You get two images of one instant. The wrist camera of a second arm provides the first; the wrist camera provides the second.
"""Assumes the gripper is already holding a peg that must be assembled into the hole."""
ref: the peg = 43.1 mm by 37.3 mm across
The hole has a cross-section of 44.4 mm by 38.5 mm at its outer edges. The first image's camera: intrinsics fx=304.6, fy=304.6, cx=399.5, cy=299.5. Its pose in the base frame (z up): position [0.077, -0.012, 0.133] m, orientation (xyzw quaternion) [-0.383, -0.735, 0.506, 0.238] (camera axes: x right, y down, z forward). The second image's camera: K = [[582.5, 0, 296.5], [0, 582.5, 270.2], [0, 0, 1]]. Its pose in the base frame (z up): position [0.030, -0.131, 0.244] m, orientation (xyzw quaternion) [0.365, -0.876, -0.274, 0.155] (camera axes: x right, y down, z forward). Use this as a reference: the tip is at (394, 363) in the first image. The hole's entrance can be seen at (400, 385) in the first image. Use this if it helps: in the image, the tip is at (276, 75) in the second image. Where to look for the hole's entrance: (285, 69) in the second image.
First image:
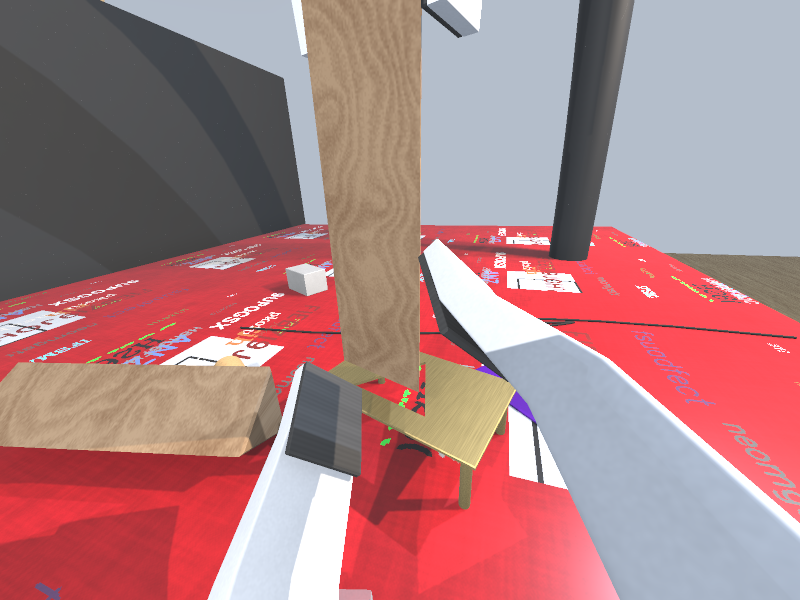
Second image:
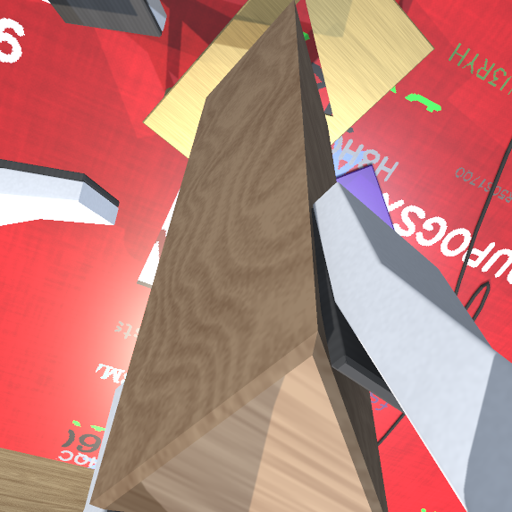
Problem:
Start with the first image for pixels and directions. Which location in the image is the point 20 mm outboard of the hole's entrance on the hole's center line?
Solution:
(399, 352)
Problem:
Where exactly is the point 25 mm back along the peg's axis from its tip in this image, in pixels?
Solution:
(392, 318)
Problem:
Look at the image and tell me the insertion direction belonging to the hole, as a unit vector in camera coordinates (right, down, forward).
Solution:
[0.04, 0.93, 0.37]
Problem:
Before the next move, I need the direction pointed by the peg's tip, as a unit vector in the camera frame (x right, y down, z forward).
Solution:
[0.02, 0.91, 0.42]
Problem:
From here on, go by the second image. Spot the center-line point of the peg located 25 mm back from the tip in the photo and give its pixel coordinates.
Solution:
(275, 103)
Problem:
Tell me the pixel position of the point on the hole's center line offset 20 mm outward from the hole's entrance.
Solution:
(288, 88)
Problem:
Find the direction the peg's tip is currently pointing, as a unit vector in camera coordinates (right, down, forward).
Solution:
[-0.02, -0.60, 0.80]
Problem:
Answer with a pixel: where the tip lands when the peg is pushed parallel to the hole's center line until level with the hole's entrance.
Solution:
(274, 60)
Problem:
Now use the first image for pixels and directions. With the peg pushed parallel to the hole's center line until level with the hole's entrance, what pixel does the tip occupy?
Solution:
(395, 391)
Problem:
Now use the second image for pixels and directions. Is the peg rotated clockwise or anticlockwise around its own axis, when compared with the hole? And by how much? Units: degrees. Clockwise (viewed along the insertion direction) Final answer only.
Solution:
1° anticlockwise
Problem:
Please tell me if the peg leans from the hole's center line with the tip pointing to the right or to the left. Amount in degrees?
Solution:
3° right
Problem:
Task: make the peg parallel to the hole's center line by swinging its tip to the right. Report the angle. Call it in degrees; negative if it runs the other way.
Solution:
-3
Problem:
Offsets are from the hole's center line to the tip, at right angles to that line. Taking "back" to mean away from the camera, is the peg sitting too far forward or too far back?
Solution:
too far forward
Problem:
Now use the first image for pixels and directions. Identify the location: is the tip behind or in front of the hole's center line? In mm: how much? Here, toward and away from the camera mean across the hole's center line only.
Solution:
4 mm in front
